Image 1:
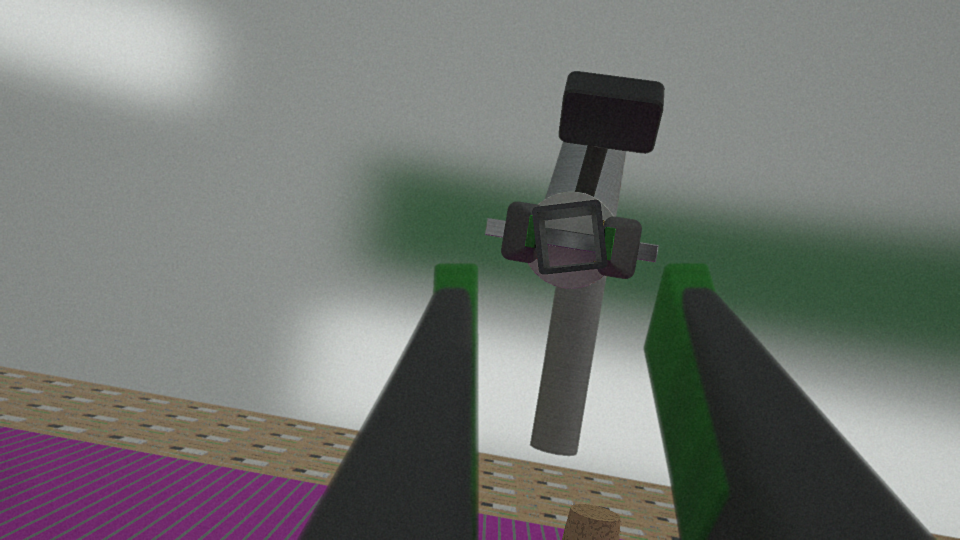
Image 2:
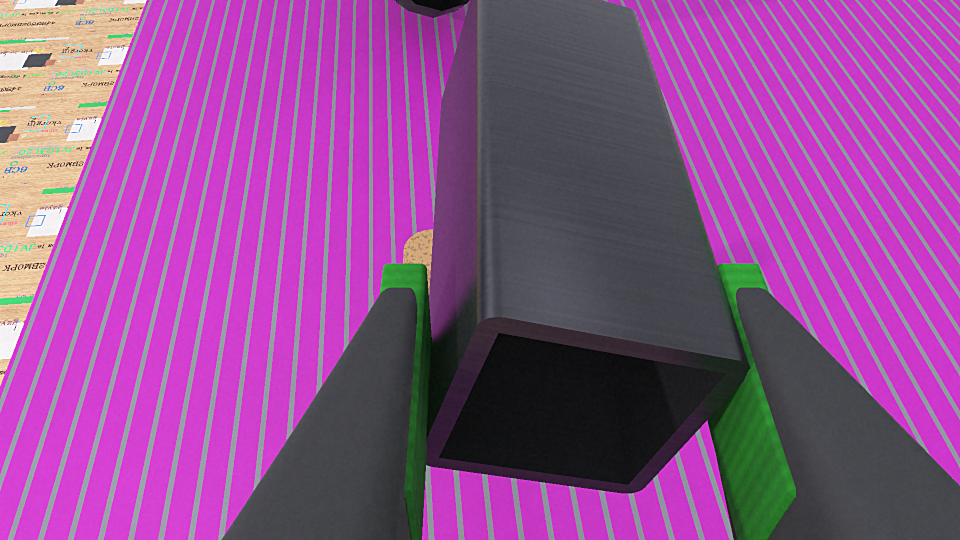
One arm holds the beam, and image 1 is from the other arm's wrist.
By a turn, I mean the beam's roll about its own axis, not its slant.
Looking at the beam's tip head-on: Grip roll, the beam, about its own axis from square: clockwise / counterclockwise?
Counterclockwise

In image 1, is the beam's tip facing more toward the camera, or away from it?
Toward

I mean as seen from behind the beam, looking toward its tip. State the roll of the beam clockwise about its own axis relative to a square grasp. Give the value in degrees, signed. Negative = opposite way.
+16

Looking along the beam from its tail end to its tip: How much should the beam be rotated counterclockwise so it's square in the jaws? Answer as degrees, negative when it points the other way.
+16
